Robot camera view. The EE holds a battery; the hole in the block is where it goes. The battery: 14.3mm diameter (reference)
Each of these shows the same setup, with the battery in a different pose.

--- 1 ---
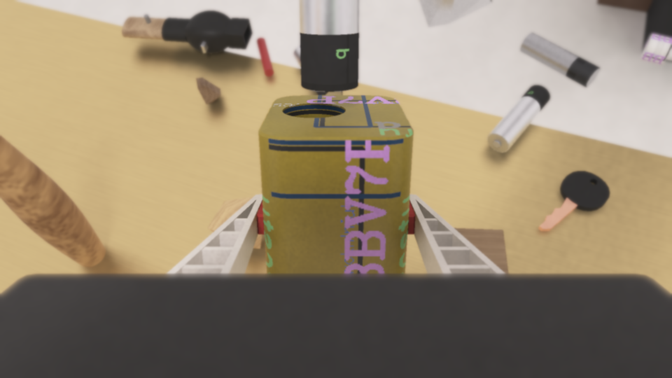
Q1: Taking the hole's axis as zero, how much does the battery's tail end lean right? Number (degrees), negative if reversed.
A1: 0
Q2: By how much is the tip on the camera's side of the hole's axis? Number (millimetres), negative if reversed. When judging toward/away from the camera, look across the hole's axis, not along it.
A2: 3
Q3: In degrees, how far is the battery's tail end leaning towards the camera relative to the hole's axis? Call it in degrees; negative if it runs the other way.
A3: 0
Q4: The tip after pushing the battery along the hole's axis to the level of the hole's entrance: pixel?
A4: (329, 113)

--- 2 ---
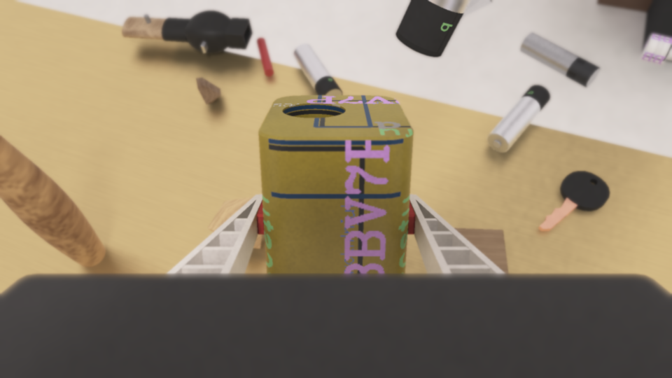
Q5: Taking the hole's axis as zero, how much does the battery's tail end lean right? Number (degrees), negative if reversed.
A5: 22
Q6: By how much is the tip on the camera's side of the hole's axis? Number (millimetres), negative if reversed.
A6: -18
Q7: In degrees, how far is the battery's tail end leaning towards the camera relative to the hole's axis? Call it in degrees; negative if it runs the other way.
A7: 13
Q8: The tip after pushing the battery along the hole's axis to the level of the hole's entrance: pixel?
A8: (415, 96)
